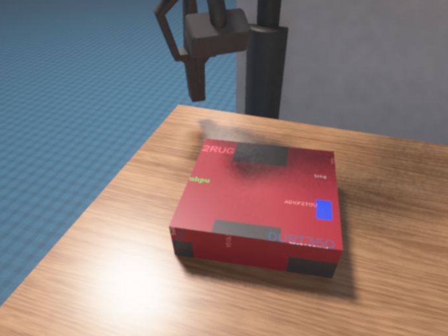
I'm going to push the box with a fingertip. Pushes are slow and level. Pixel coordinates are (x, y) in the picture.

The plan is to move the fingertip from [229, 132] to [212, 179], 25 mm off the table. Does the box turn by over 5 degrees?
Yes.
